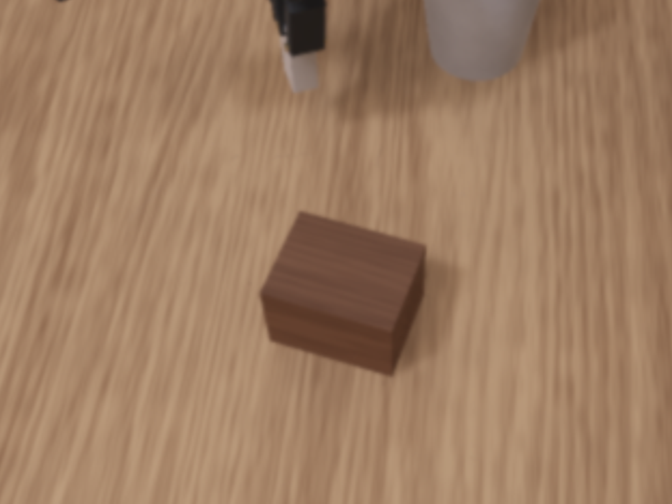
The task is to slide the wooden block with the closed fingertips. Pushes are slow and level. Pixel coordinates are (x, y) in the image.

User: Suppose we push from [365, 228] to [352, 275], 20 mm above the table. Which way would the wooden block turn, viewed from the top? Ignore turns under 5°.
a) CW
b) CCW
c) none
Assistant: c
